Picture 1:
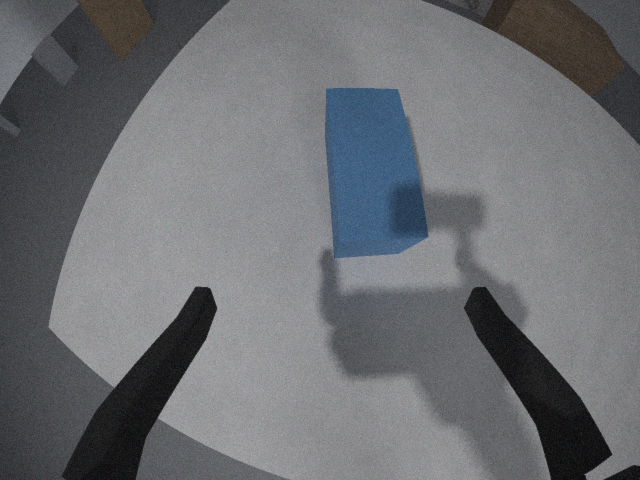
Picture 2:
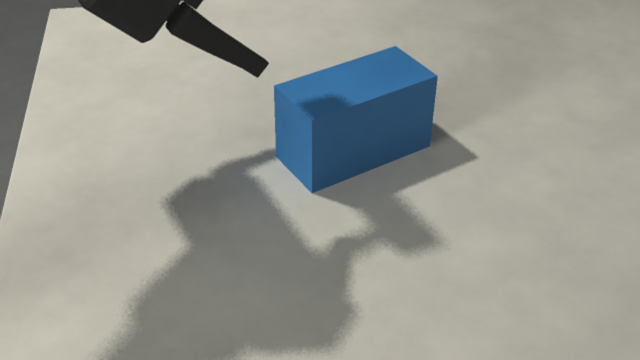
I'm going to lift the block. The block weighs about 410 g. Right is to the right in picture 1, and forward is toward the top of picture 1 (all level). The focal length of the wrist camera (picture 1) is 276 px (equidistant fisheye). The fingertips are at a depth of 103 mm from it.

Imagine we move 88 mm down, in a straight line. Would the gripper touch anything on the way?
No.

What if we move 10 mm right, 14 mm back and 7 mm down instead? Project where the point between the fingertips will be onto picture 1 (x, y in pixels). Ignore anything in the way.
(368, 336)

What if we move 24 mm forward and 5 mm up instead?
(346, 237)

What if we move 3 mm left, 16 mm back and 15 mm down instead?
(336, 339)

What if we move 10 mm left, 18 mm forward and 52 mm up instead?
(317, 219)
